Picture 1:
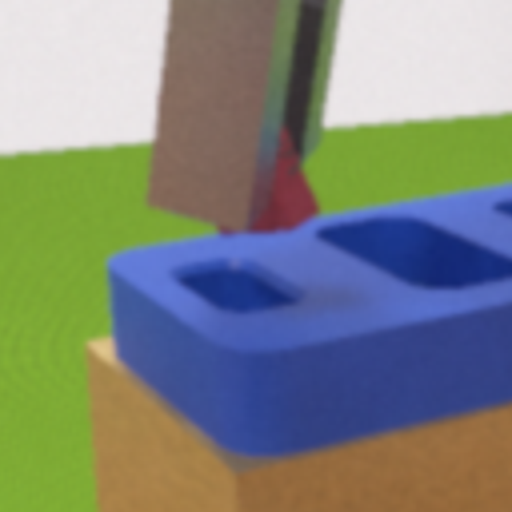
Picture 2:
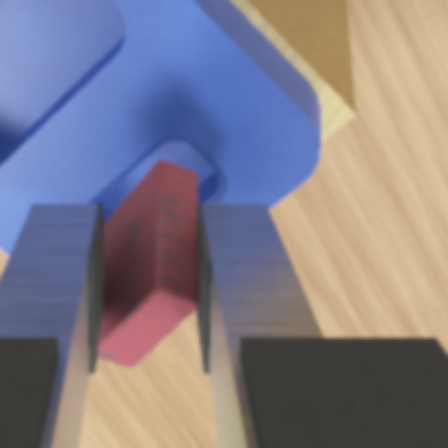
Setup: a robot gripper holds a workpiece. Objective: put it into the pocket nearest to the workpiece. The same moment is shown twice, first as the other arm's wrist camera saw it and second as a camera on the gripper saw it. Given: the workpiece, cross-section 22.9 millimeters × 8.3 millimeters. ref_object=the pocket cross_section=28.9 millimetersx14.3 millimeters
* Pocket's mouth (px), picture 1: (236, 283)
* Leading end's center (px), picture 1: (269, 224)
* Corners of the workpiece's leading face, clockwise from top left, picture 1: (220, 235), (249, 216), (322, 212), (291, 232)
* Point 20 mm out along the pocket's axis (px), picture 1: (231, 176)
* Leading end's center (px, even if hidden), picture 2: (148, 201)
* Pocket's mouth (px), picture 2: (149, 205)
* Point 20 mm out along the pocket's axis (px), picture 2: (133, 258)
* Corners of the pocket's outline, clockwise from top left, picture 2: (74, 223), (175, 135), (228, 186), (125, 269)
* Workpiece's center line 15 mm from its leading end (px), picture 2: (146, 267)
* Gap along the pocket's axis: 12.0 mm
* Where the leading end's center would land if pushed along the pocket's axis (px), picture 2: (157, 171)
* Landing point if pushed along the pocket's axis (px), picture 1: (272, 289)
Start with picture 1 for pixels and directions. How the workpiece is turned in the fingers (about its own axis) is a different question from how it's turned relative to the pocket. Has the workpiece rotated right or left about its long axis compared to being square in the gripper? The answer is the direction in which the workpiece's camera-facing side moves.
Left
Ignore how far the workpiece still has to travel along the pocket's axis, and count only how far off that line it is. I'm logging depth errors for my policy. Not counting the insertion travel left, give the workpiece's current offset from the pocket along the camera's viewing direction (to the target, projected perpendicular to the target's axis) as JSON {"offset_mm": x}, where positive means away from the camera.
{"offset_mm": -4.1}
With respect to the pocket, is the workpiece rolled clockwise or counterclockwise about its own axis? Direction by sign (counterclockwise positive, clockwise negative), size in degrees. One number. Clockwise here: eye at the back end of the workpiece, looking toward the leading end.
13
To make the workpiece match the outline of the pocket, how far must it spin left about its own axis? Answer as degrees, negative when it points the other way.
13
